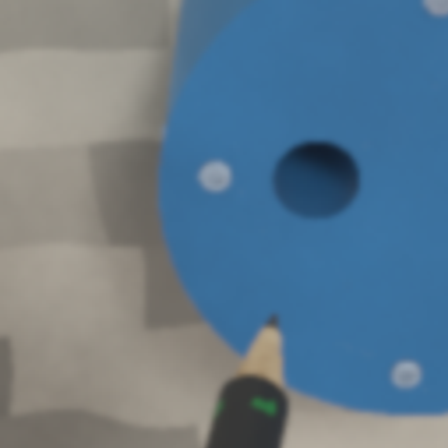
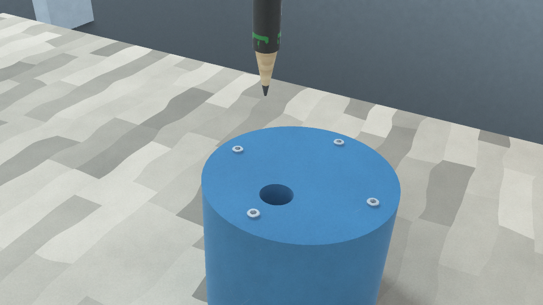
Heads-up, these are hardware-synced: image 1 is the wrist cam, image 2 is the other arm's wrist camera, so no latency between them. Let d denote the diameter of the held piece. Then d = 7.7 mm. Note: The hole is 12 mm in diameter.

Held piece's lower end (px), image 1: (274, 316)
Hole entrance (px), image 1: (316, 180)
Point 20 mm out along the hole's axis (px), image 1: (321, 250)
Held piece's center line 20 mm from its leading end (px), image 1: (248, 425)
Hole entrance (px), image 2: (276, 194)
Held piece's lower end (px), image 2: (265, 95)
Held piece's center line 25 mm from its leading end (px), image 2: (266, 17)
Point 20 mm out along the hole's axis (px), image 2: (279, 145)
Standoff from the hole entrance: 40.1 mm
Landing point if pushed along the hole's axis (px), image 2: (261, 201)
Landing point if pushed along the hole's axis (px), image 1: (272, 164)
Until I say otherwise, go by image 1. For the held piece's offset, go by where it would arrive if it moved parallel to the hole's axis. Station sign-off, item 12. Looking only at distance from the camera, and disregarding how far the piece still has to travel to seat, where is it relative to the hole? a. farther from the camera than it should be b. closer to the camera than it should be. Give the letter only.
b
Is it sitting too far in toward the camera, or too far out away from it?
Too far in toward the camera
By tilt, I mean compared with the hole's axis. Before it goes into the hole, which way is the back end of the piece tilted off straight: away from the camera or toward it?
The back end is tilted 3° away from the camera.
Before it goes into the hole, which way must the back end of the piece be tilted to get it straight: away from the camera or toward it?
The back end must be tilted 3° toward the camera.
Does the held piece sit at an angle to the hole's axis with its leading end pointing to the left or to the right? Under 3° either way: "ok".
Right
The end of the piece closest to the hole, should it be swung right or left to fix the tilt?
It should be swung left.
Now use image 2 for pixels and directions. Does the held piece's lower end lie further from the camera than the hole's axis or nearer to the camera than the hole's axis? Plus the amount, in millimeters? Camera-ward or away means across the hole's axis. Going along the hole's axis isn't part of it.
Nearer, 4.2 mm
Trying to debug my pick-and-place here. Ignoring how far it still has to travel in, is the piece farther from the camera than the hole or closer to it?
Closer
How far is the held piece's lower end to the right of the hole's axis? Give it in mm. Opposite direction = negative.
-5.0
